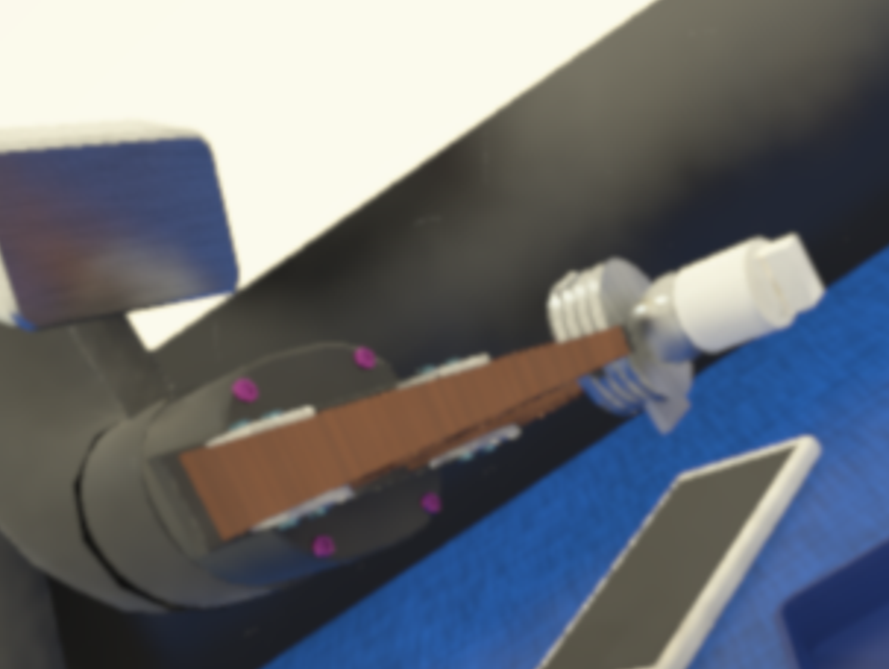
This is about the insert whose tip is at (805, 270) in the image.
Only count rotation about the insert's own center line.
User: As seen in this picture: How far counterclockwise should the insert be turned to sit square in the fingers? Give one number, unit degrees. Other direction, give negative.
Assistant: -18.9
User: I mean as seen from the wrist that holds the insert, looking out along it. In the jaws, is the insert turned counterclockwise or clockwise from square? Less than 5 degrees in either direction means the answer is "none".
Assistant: clockwise
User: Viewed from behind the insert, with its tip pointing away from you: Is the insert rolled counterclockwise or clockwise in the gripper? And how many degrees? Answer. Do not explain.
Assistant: clockwise, 18.9 degrees
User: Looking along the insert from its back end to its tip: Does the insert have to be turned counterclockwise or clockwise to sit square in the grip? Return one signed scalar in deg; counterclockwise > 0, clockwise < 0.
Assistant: +18.9
